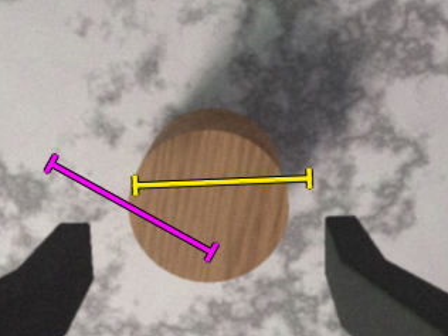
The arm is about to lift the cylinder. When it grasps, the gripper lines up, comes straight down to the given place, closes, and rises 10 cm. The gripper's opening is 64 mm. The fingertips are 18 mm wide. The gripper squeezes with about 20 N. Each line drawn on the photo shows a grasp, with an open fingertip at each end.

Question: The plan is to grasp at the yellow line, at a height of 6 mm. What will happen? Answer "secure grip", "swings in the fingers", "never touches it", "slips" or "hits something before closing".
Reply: secure grip
